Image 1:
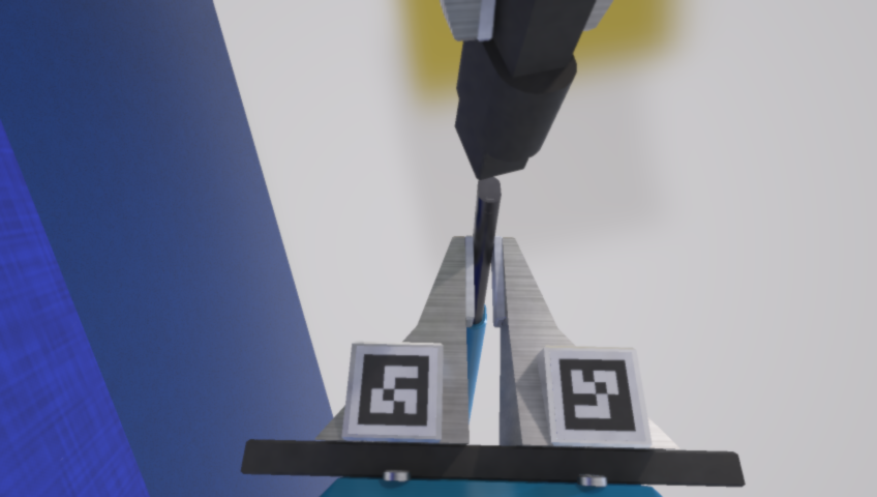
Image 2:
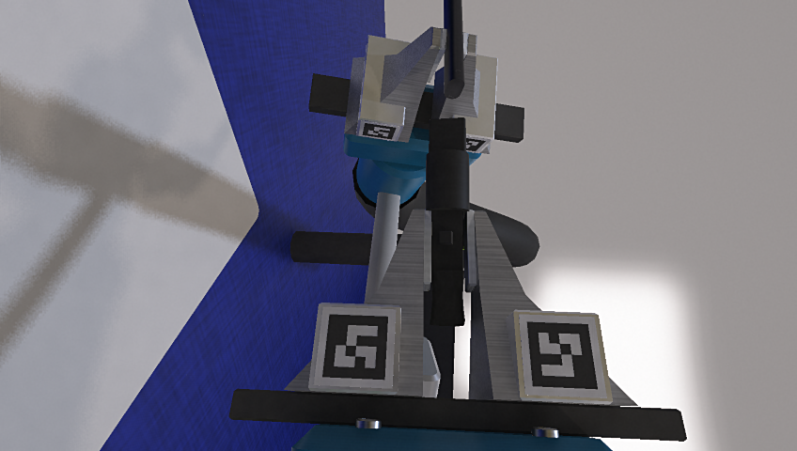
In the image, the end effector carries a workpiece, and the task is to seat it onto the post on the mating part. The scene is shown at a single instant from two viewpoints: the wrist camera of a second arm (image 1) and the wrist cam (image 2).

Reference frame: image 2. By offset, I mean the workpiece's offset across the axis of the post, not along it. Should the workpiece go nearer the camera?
Yes
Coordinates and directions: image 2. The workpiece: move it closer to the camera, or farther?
Closer
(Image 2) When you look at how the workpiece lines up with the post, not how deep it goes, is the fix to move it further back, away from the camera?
No
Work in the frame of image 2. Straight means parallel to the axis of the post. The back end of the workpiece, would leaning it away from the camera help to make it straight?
No
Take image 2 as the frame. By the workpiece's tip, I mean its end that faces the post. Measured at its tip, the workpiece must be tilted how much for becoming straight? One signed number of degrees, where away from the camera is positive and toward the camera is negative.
+17°
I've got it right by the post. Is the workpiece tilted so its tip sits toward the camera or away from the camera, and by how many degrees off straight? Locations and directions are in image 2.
Tip toward the camera, 17°
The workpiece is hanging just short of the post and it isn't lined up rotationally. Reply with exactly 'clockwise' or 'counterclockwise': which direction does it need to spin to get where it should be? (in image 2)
clockwise
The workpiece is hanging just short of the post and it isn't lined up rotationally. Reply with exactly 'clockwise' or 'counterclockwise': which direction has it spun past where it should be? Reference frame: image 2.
counterclockwise
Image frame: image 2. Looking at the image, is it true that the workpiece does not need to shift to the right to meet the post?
No
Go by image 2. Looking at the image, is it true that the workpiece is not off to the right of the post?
Yes
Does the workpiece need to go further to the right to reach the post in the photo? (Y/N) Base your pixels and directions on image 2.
Y
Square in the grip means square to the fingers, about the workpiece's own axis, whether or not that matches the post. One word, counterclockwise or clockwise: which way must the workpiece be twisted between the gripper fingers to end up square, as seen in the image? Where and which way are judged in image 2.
clockwise
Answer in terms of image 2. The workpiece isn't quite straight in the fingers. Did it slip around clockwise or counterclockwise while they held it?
It slipped around counterclockwise, 9 degrees.
